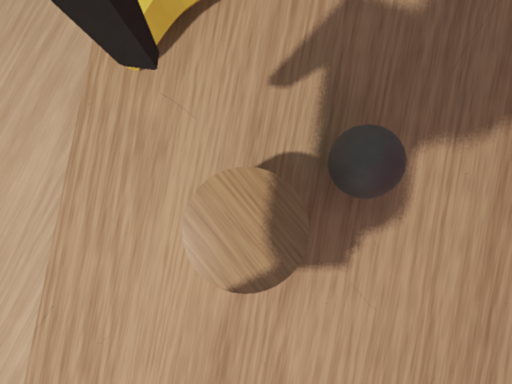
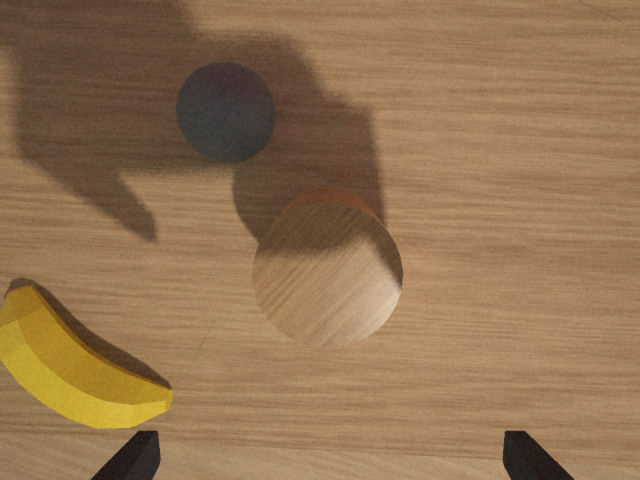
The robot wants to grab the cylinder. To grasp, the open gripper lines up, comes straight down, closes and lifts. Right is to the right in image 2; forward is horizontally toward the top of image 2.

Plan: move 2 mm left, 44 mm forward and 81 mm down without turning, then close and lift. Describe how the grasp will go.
It's held firmly, and lifts cleanly.
